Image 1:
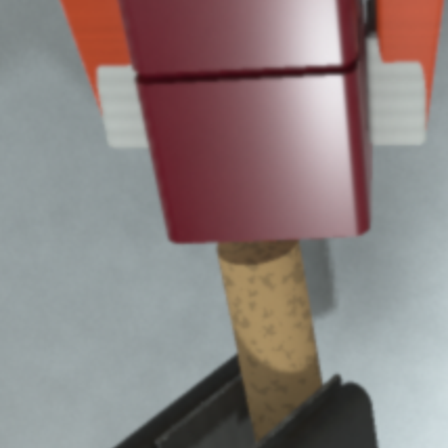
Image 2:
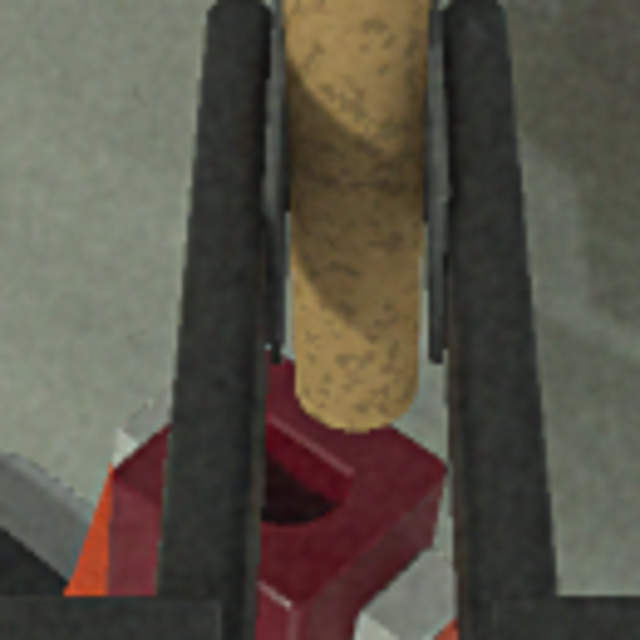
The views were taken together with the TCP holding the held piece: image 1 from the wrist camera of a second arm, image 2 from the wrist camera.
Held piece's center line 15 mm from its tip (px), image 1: (275,335)
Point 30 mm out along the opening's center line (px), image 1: (302,364)

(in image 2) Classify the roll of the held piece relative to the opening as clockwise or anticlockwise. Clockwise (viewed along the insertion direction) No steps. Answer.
Anticlockwise
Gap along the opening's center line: 12 mm
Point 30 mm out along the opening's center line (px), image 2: (312,224)

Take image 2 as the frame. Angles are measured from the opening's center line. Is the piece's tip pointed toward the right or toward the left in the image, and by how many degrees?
Toward the right, 6°

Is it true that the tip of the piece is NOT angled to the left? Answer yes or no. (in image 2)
yes

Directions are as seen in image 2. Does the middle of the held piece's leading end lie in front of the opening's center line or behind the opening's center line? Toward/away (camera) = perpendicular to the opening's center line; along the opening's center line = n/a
Behind

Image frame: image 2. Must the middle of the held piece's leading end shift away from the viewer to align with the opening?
No
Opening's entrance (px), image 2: (282,468)
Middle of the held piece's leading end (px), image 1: (258,241)

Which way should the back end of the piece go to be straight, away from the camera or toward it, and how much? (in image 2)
Away from the camera, 4 degrees.

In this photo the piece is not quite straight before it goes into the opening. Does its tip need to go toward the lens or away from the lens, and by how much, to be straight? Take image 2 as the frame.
Toward the lens, 4°
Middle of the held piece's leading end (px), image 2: (356,382)
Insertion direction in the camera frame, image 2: [-0.11, 0.79, 0.60]

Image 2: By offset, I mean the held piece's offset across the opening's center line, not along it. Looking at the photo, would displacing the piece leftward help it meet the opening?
Yes
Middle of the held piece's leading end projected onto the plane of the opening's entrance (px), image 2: (343,470)
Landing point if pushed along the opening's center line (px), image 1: (246,167)
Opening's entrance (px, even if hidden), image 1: (277,182)

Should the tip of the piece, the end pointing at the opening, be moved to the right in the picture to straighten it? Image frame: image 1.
Yes

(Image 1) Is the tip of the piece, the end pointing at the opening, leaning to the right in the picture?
No
